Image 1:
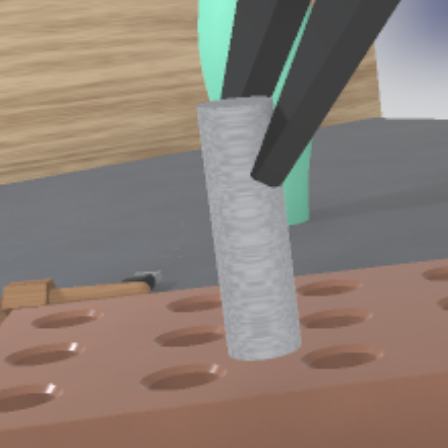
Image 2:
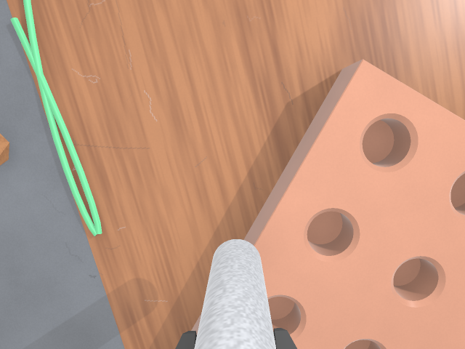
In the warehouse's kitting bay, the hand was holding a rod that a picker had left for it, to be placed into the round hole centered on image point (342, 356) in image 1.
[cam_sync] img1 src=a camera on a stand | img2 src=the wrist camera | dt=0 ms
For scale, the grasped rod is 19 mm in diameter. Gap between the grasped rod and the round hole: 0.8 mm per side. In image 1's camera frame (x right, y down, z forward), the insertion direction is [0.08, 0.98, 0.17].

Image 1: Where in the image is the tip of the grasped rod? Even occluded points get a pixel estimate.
[265, 348]

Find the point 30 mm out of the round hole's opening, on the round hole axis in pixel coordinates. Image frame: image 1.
[331, 256]

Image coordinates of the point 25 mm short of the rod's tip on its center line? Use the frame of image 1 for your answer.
[253, 256]

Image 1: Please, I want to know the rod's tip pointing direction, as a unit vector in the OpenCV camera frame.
[0.07, 0.98, 0.21]

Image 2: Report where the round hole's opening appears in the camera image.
[279, 319]

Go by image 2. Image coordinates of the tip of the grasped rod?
[236, 262]

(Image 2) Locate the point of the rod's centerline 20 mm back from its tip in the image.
[236, 287]

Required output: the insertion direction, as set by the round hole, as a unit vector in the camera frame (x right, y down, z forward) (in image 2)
[-0.01, -0.16, 0.99]

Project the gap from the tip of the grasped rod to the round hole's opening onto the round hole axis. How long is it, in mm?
15 mm

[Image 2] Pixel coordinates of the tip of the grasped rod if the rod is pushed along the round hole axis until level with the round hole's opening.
[235, 248]

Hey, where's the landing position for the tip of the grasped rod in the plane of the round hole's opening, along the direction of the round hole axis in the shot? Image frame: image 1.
[271, 400]

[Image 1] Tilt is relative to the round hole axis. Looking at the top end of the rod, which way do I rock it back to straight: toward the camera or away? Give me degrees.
Away from the camera, 2°

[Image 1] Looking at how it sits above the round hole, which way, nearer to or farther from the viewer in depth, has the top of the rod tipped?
Toward the viewer

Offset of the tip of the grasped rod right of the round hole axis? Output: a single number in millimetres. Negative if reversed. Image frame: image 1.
-21

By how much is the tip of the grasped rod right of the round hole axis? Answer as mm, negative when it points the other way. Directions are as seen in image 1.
-21

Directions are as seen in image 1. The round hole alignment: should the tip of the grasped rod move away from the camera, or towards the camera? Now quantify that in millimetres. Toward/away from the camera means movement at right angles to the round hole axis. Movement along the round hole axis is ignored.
34 mm away

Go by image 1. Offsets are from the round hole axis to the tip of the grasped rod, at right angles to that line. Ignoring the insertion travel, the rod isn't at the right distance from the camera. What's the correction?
Move it farther from the camera.

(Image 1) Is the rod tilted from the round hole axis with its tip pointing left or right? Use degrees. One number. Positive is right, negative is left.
0

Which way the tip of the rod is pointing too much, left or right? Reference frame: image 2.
It points too much to the right.

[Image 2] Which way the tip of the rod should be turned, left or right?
It should be turned to the left.
